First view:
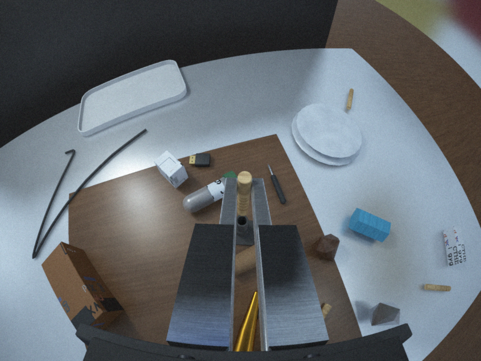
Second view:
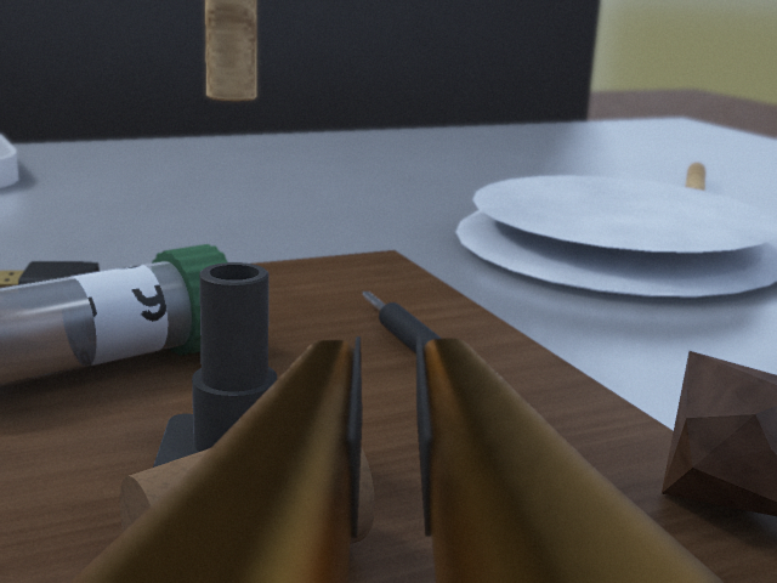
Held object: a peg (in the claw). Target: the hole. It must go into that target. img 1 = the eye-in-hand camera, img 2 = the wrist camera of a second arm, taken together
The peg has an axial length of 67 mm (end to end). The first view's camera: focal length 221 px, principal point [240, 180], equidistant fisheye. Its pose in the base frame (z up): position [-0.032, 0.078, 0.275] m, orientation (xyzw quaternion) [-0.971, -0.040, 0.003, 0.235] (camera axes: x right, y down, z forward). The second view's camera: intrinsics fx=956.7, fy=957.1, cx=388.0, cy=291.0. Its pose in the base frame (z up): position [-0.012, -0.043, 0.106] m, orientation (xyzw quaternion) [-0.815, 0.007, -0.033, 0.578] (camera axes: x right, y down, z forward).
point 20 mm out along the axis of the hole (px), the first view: [242, 215]
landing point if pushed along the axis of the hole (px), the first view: [241, 222]
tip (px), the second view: [231, 98]
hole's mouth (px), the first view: [242, 220]
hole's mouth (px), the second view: [234, 272]
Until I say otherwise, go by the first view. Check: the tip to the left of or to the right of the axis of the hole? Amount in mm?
0.0 mm
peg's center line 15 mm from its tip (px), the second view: [231, 18]
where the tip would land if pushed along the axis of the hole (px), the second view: [233, 274]
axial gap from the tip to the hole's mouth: 36.3 mm
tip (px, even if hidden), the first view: [242, 211]
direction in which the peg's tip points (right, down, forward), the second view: [-0.04, 0.95, 0.32]
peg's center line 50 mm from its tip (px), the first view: [244, 188]
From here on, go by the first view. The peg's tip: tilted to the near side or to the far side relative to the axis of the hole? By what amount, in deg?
near side, 0.6°
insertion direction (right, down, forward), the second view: [-0.05, 0.94, 0.33]
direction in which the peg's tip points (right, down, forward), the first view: [-0.01, 0.47, 0.88]
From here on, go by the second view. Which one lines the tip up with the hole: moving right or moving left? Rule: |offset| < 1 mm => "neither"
neither
